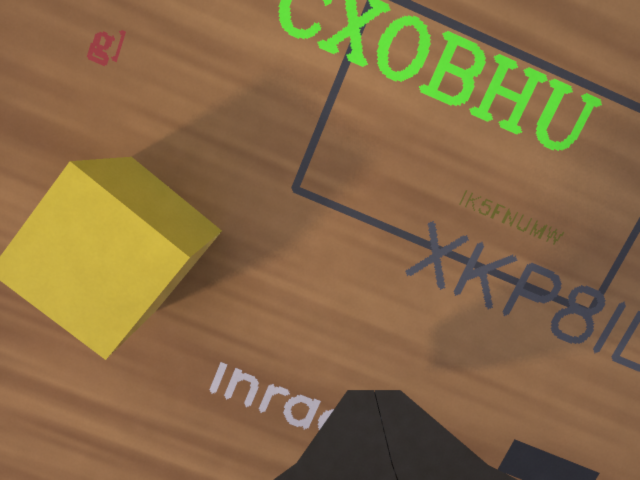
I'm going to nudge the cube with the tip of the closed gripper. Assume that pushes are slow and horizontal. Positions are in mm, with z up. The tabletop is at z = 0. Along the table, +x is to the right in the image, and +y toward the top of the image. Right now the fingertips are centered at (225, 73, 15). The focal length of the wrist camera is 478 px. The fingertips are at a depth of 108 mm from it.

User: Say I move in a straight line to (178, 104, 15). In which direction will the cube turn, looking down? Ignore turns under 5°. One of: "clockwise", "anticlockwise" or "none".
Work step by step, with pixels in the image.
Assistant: The push goes from (373, 410) to (160, 277).
In the image, it goes mostly left.
The center of mass is at (119, 248).
The push's line passes through the center of mass.
Pushing left, through the center of mass, slides it with almost no turn.
Answer: none
